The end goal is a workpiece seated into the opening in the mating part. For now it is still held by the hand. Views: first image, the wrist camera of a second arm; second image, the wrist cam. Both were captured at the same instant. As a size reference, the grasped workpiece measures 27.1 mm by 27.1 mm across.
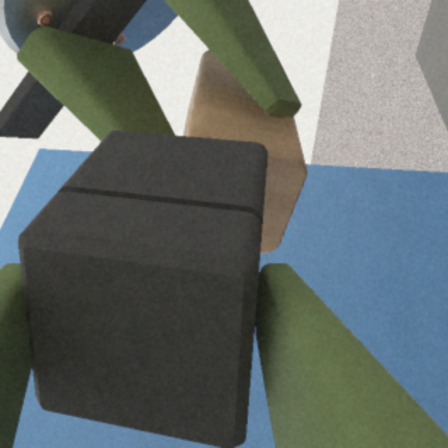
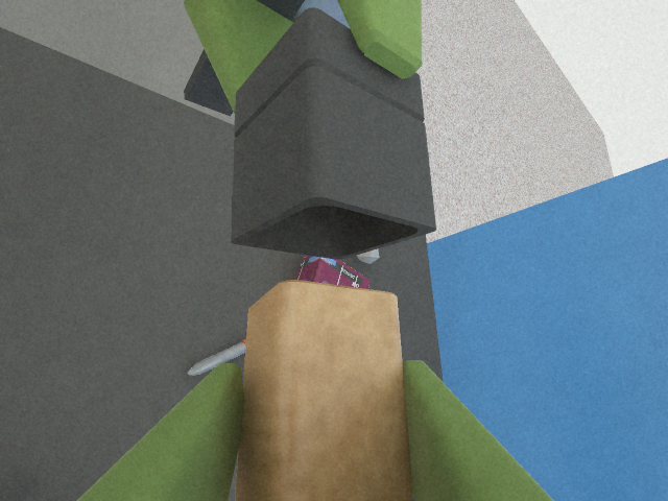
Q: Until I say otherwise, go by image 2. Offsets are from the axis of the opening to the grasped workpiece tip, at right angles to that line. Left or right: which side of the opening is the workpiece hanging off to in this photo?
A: left

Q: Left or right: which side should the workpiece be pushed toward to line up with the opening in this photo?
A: right

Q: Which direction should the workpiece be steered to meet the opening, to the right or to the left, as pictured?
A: It should be steered to the right.

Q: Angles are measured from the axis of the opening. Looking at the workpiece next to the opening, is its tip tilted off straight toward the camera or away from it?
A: Its tip is tilted off away from the camera.

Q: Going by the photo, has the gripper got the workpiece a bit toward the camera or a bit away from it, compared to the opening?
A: A bit away from the camera, 9.6 mm.

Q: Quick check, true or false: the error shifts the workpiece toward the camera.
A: False

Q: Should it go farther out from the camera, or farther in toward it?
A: Farther in toward the camera, 9.6 mm.
